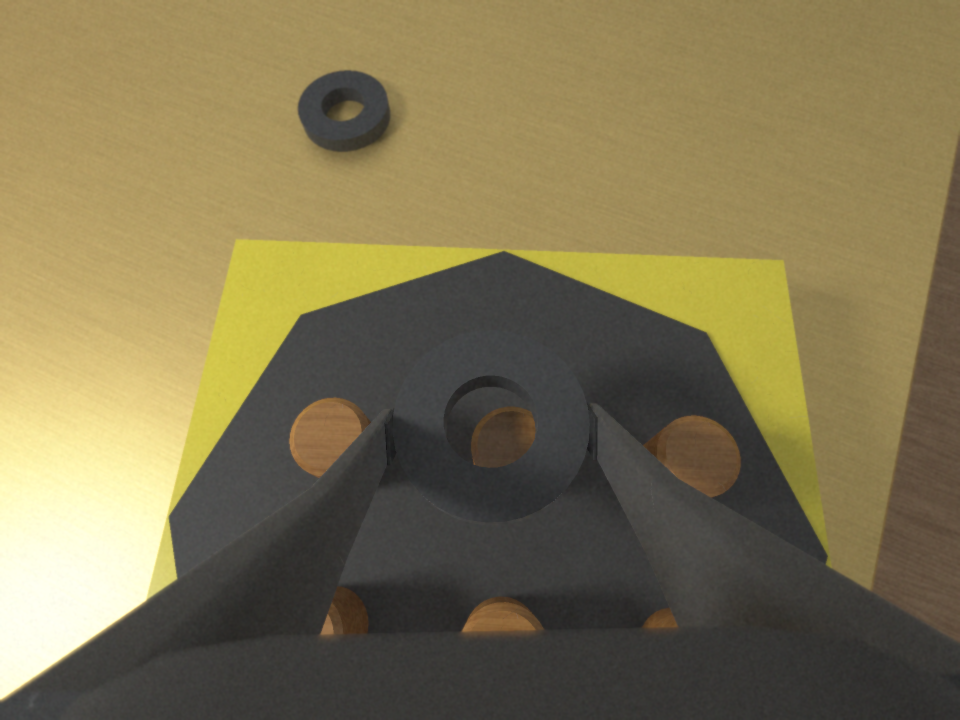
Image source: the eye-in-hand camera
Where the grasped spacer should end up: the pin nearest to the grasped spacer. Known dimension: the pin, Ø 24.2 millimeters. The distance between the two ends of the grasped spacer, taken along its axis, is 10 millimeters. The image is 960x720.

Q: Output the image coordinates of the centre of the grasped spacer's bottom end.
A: x=490, y=429
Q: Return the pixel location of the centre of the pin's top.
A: x=511, y=444
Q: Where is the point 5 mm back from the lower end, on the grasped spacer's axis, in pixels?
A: x=490, y=424
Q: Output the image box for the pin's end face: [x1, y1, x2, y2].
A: [477, 411, 545, 478]
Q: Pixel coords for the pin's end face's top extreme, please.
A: x=511, y=411
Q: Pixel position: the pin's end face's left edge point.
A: x=477, y=444
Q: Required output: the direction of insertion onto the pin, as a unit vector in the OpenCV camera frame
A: [0.02, 0.35, 0.93]
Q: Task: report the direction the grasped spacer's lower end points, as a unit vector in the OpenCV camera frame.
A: [0.02, 0.35, 0.93]
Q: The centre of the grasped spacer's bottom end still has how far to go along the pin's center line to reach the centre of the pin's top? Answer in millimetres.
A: Hard to tell from nearly end-on: probably 0 to 15 mm. A look from the side would help.
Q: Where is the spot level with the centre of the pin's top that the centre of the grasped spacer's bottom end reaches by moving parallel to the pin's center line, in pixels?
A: x=490, y=437
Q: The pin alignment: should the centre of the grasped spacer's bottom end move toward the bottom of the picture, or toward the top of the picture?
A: down
